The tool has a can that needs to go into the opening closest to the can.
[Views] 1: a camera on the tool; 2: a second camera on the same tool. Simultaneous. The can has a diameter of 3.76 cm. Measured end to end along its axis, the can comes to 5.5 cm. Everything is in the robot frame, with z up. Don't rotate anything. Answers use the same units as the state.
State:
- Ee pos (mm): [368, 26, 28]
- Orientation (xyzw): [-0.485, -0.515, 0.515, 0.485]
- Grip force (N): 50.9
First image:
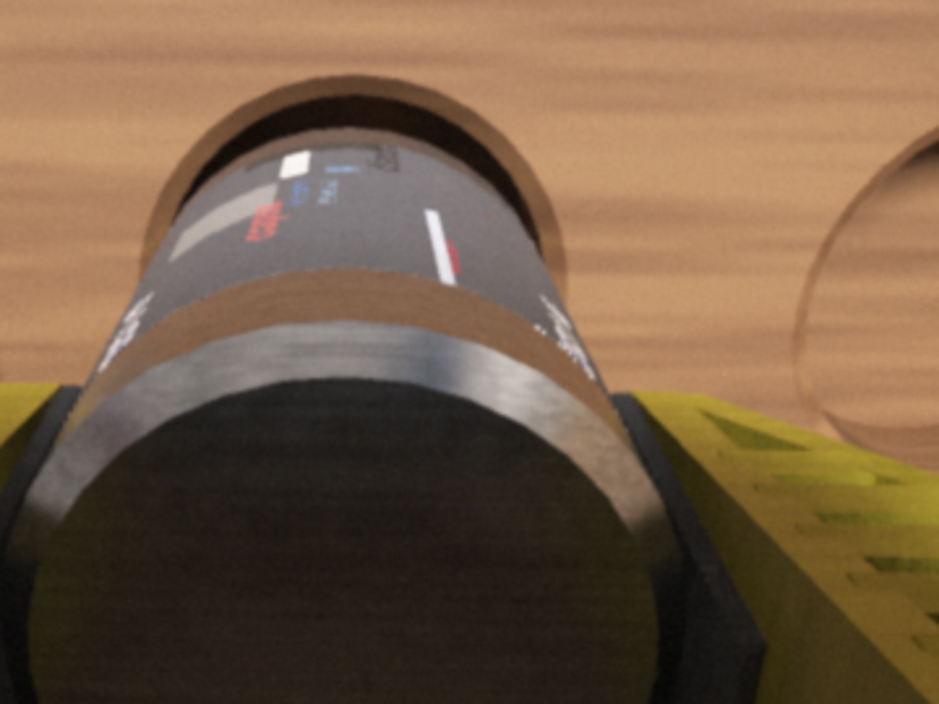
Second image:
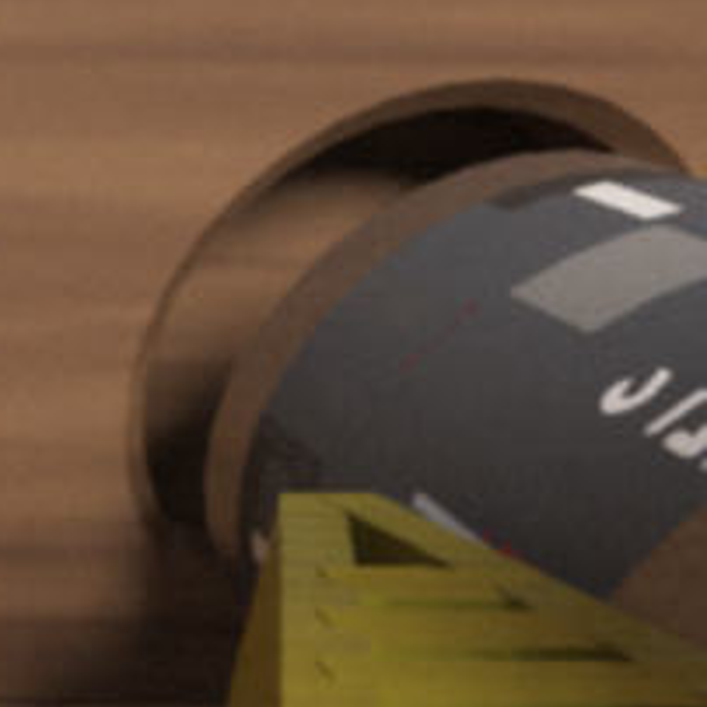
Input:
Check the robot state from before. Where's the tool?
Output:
[368, 26, 28]
